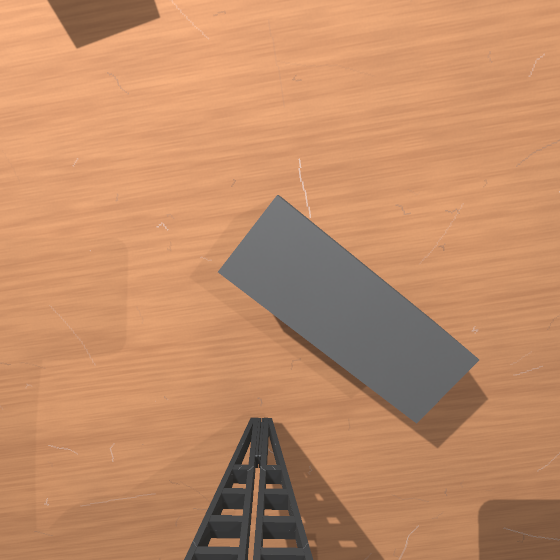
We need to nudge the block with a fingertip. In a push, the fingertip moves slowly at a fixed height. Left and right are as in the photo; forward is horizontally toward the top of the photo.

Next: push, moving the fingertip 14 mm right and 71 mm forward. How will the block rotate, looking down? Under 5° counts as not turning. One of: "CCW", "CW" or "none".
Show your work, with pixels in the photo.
The push goes from (261, 423) to (297, 249).
In the photo, it goes mostly up.
The center of mass is at (342, 300). Projected to the push's height, it's at (337, 291).
The push's line passes left of the center of mass.
Pushing up, left of the center of mass, turns it clockwise.
Answer: CW

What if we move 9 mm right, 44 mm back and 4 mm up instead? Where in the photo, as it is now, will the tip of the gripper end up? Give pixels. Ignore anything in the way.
(284, 523)

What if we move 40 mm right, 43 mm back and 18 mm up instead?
(365, 554)

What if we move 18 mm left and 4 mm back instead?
(218, 432)
